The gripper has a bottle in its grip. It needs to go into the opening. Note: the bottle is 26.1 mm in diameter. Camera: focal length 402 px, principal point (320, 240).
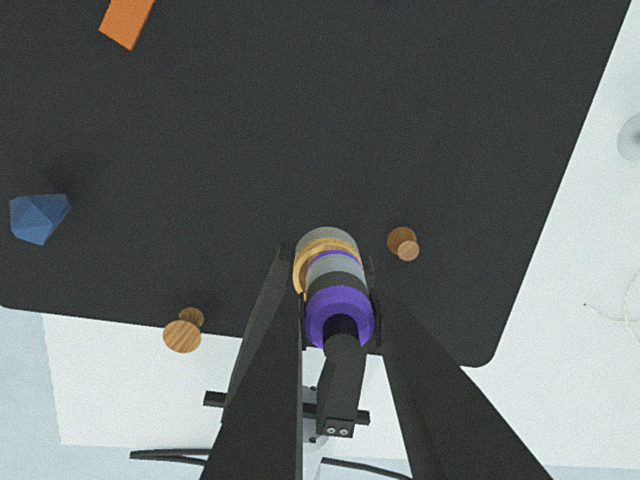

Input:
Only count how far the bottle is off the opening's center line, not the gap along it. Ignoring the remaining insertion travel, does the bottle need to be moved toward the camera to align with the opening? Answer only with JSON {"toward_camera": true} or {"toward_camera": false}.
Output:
{"toward_camera": false}
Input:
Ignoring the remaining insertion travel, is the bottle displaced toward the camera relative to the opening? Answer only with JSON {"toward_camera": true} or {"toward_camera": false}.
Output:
{"toward_camera": true}
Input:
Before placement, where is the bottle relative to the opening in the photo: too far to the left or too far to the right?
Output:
It's too far to the right.
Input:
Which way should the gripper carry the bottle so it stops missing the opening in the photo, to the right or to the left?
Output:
It should carry it to the left.
